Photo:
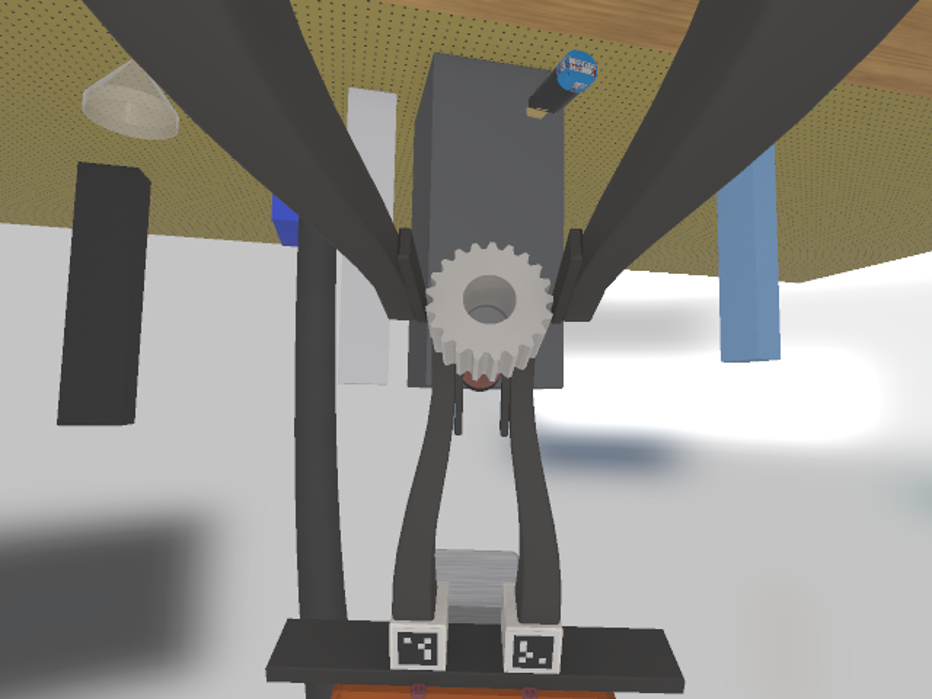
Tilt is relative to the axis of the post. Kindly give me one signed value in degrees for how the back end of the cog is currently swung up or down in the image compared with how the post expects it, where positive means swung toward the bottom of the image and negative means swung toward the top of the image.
-8°

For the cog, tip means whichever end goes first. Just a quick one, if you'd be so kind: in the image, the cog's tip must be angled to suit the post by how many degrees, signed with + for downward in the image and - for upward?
-8°

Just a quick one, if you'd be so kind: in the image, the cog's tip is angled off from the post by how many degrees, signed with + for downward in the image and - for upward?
+8°
